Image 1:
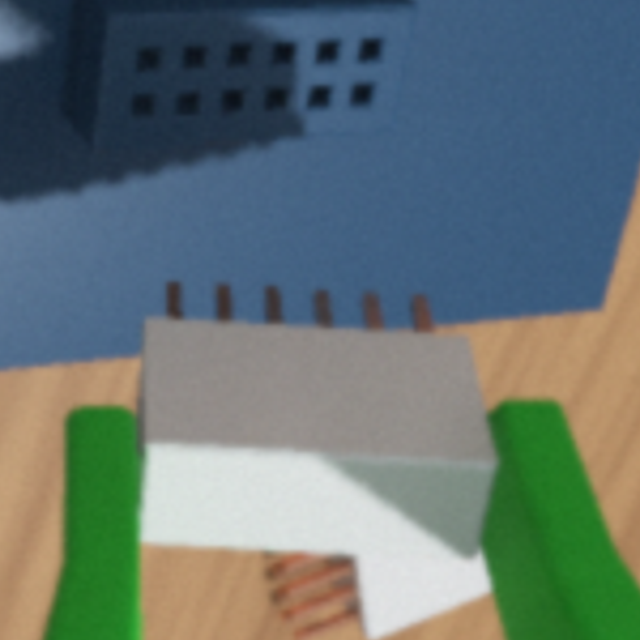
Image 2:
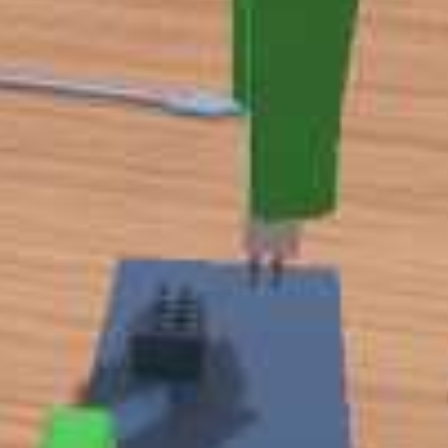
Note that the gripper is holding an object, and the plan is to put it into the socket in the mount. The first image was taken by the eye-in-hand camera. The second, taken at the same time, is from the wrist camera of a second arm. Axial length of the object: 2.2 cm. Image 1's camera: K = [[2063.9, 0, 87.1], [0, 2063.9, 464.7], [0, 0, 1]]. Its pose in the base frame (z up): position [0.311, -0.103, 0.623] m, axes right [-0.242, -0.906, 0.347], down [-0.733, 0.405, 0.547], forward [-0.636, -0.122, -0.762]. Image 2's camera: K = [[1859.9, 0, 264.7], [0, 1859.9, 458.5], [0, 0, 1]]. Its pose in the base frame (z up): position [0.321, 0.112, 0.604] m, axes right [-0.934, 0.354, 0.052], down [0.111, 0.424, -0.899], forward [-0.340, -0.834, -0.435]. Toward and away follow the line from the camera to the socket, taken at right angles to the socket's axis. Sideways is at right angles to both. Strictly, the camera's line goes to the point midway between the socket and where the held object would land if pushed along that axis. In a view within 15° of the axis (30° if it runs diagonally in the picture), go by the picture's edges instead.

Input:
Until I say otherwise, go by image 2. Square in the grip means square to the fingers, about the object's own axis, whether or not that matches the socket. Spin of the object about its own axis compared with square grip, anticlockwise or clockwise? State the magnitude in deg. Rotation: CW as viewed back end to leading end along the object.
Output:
5° clockwise
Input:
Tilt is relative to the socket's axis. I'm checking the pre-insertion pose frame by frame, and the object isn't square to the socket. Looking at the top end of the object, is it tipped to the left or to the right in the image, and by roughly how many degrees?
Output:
To the right, about 4°
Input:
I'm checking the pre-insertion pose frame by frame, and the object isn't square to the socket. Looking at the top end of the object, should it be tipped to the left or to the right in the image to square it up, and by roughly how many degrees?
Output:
To the left, about 4°
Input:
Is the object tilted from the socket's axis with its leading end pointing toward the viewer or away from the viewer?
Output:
Away
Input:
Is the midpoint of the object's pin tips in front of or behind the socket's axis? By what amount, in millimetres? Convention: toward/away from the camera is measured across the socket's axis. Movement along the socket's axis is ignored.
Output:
0 mm
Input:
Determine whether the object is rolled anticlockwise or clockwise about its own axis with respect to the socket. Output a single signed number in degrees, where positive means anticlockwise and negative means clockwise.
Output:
3
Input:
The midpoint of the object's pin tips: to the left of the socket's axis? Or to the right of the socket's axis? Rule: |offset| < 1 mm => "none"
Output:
Right
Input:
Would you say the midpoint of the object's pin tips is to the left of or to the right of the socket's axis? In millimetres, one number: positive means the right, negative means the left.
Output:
14
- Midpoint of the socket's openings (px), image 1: (259, 78)
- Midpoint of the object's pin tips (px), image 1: (293, 314)
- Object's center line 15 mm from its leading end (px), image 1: (306, 439)
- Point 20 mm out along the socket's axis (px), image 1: (386, 204)
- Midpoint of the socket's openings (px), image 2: (171, 306)
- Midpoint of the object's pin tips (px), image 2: (262, 245)
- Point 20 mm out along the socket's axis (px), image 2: (175, 182)
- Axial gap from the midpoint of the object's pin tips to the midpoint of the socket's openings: 11 mm
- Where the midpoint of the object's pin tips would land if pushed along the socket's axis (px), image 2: (259, 310)
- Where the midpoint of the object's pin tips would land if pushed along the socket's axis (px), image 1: (233, 245)
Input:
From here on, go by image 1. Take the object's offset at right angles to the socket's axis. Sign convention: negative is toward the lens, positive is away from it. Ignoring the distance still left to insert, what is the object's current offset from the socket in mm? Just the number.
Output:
10
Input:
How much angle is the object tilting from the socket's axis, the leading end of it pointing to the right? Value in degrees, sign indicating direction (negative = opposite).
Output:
17
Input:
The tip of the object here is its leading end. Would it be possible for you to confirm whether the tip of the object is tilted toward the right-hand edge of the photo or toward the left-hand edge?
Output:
It is tilted toward the right-hand edge.
